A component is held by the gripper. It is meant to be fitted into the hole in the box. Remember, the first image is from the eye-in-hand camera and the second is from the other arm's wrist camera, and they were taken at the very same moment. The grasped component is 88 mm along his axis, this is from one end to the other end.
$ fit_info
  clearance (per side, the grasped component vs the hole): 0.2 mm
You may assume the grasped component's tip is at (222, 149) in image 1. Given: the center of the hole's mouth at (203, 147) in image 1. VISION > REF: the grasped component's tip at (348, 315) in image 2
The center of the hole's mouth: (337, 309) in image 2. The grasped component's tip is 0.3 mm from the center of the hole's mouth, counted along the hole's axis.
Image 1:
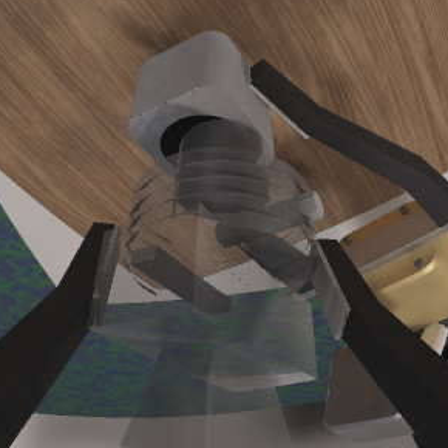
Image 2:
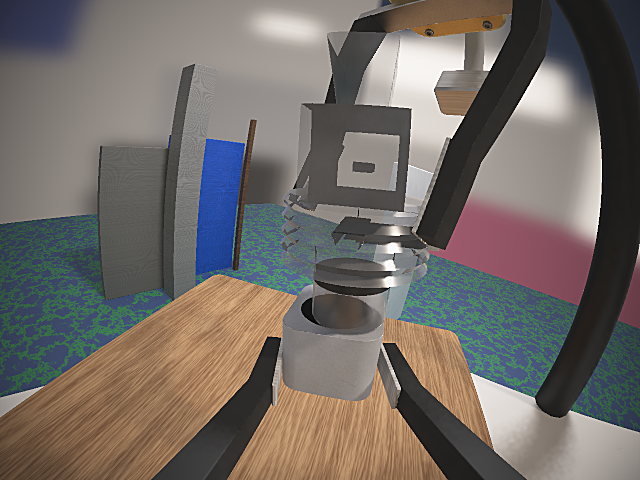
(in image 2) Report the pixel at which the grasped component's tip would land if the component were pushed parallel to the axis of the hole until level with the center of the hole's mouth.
(348, 316)
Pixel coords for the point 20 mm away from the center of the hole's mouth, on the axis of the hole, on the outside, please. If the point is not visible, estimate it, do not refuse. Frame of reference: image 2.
(342, 259)
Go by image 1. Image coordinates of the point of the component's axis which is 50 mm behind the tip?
(220, 301)
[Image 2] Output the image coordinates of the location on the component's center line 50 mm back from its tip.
(361, 172)
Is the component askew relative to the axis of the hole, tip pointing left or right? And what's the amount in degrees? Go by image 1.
right, 0.6 degrees
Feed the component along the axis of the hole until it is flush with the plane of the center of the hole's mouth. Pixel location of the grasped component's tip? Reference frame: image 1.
(222, 148)
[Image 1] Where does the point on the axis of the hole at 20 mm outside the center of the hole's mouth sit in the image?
(201, 199)
